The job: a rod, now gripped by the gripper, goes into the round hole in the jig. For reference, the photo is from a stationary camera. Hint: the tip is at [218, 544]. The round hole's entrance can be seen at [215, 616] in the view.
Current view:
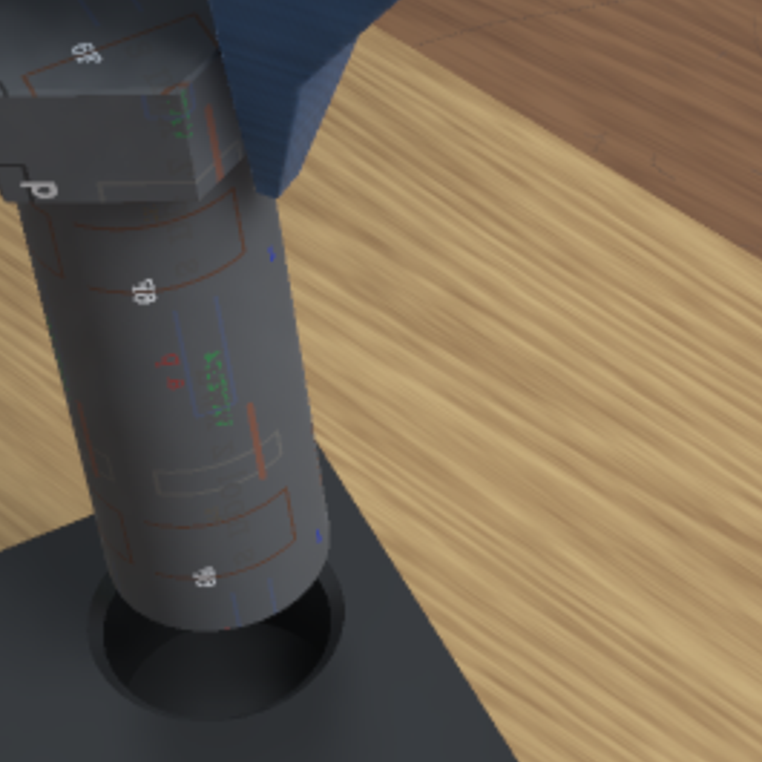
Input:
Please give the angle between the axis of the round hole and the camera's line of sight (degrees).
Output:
38 degrees
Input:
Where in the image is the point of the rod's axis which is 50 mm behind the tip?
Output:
[165, 284]
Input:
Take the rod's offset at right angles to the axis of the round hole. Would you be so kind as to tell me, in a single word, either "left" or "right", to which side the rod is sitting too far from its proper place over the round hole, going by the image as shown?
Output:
right
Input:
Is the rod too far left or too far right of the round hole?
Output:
right
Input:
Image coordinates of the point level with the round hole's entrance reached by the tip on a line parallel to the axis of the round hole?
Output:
[229, 612]
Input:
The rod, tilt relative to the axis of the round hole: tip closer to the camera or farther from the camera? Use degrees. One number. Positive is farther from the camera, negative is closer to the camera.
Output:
-2
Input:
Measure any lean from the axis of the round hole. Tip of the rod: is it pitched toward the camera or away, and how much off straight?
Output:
Toward, 2°
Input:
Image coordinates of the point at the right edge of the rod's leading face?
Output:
[328, 524]
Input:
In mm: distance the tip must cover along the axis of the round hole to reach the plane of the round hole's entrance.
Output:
15.4 mm
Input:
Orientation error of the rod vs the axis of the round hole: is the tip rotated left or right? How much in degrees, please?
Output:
right, 2 degrees
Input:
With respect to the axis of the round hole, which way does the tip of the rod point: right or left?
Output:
right
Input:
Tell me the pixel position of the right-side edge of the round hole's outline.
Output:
[329, 598]
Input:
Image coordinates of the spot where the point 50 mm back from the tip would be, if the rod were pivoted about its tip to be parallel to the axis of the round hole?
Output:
[179, 294]
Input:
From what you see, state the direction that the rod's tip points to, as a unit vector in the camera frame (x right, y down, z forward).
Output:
[0.05, 0.66, 0.75]
